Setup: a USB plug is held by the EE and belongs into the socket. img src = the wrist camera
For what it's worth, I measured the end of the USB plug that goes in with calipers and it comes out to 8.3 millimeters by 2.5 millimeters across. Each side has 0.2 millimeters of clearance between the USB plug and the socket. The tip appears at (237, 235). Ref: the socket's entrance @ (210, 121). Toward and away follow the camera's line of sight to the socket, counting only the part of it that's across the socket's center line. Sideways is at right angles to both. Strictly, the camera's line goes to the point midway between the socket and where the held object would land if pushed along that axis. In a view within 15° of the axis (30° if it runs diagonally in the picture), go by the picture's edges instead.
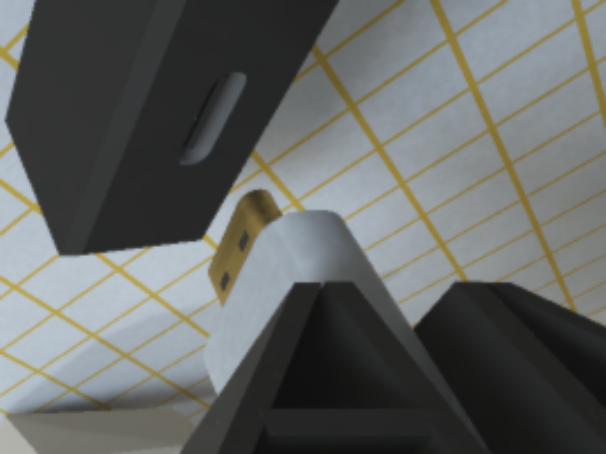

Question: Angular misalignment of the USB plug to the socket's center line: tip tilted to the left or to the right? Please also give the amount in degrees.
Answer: 1° right

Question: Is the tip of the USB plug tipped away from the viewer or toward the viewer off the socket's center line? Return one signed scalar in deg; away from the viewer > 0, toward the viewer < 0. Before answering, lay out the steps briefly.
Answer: Tip at (237, 235)
10 mm back along its center line: (279, 320)
If it were straight, that would be at (291, 336)
The difference has a component of 16.1 px toward the viewer
At about 6.42 px/mm, that's 16.1 / 6.42 = 2.5 mm
Its back end leans asin(2.5 / 10) = 14° that way, so its tip points away from the viewer
Answer: 14

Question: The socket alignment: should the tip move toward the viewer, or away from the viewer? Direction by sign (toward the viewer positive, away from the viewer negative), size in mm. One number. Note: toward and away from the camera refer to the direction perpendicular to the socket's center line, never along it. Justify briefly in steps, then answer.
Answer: Tip at (237, 235), socket at (210, 121)
Gap along the axis ≈ 9.2 mm
Pushed straight in, it lands at (193, 153)
Its miss has a component of 18.0 px away from the viewer
Scale that way ≈ 7.87 px/mm
Offset = 18.0 / 7.87 = 2.3 mm
Answer: 2.3
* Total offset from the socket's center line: 3.1 mm
